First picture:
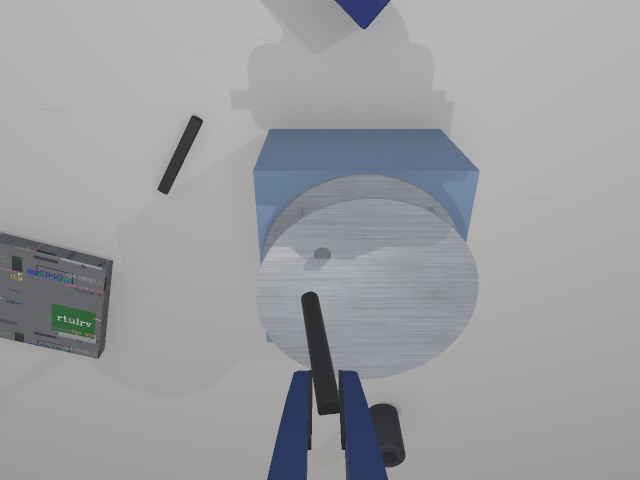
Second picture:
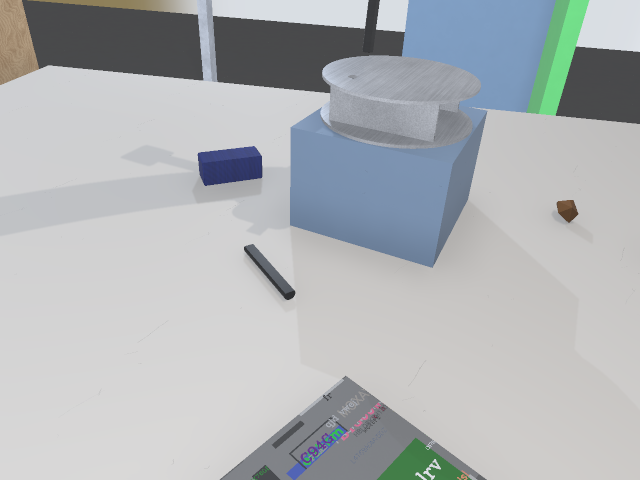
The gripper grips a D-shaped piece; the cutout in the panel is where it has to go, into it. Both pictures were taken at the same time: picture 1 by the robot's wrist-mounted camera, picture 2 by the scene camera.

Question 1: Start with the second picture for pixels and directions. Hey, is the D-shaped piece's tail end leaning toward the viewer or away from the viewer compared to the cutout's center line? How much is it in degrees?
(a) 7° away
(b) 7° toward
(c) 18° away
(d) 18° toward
a
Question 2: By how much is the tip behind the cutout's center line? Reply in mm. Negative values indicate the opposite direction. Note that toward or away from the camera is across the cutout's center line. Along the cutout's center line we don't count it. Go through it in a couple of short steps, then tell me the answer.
The second picture: tip at (368, 52), cutout at (353, 76)
The first picture: tip at (309, 298), cutout at (322, 254)
Let g be the gap along the axis, d the offset away from the second picture's camera, and s the offset to the right in the second picture
s ≈ 8.6 mm
In the second picture it looks 16.7 mm out along the axis: 0.96 g + 0.27 d = 16.7
In the first picture it looks -6.1 mm across the axis (right is positive): 0.94 d + 0.35 s = -6.1
Solving: g = 20.1 mm, d = -9.7 mm
Final answer: -9.7
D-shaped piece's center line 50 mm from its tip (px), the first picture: (324, 382)
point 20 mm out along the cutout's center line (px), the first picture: (322, 277)
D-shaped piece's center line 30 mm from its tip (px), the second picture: (374, 4)
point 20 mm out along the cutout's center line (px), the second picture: (355, 47)
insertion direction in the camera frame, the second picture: [-0.05, 0.84, 0.54]
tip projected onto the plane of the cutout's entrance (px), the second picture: (365, 81)
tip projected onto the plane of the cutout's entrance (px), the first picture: (310, 274)
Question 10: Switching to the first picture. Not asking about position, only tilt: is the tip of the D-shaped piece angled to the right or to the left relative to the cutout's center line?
left
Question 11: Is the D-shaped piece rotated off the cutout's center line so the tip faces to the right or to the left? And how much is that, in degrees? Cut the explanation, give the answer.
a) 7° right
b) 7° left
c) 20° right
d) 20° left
b
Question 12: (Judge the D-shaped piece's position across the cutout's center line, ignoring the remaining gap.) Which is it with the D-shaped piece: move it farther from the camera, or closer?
Move it closer to the camera, 11.7 mm.
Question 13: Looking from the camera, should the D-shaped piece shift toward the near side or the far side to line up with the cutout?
Near side
